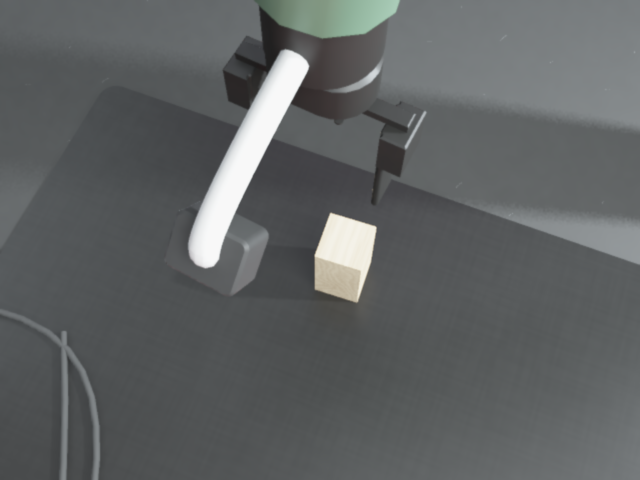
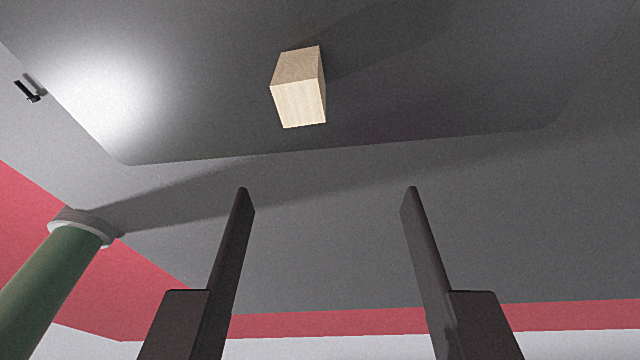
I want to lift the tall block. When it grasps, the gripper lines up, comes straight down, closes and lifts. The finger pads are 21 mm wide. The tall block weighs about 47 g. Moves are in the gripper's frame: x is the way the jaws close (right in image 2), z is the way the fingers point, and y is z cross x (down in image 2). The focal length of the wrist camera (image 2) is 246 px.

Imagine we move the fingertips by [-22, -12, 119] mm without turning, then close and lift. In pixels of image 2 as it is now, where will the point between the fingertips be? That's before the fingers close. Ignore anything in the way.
[298, 74]

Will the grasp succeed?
Yes
